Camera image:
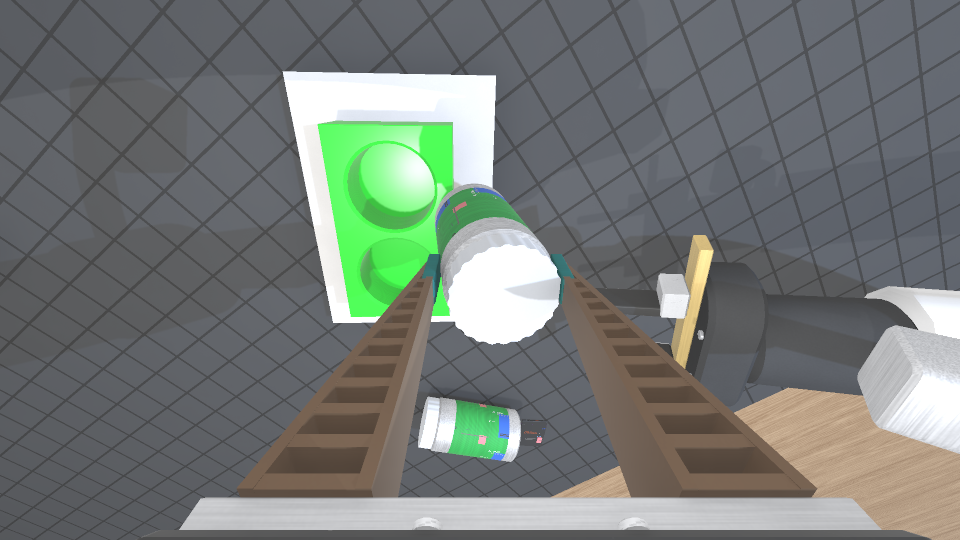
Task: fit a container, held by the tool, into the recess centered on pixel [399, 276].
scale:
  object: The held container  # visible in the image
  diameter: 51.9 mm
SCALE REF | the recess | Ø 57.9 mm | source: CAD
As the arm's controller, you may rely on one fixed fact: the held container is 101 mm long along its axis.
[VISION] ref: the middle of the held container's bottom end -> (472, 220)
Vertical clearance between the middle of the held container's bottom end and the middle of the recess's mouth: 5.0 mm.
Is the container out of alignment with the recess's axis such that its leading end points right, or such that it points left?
Left
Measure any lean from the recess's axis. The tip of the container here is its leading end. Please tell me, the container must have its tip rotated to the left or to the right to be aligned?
To the right.
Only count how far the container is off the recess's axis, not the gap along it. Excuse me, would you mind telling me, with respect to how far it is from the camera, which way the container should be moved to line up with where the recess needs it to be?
Farther from the camera
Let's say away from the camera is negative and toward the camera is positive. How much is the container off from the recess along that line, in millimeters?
+55.1 mm
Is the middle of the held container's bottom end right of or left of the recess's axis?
Right
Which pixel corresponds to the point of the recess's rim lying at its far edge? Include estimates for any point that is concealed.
(394, 308)
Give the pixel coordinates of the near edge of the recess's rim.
(403, 240)
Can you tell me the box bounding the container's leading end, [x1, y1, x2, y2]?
[437, 186, 506, 252]
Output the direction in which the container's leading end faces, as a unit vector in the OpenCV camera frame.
[-0.15, -0.43, 0.89]
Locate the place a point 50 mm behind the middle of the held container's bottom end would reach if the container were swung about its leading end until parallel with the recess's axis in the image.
(475, 249)
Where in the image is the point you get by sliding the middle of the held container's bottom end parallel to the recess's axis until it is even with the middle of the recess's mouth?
(472, 218)
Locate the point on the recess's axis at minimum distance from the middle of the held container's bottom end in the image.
(397, 279)
